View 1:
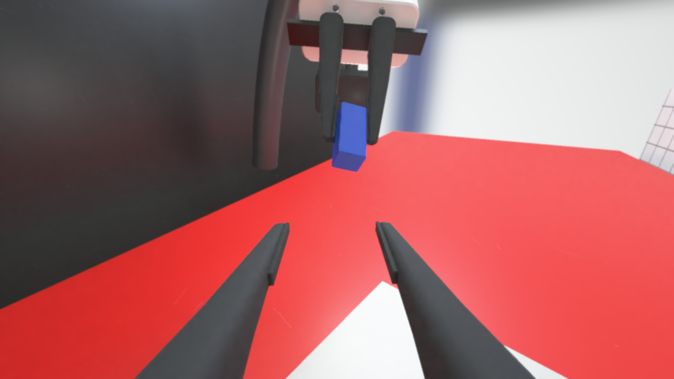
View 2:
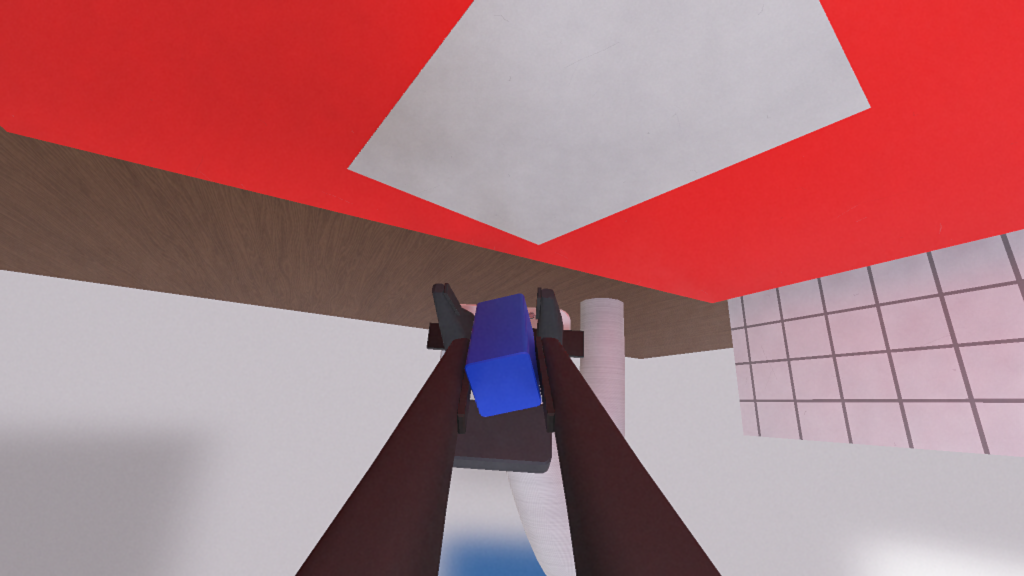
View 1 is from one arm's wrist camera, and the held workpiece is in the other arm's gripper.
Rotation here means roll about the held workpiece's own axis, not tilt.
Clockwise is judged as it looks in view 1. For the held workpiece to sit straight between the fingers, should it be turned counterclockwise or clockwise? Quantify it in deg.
counterclockwise, 14 degrees
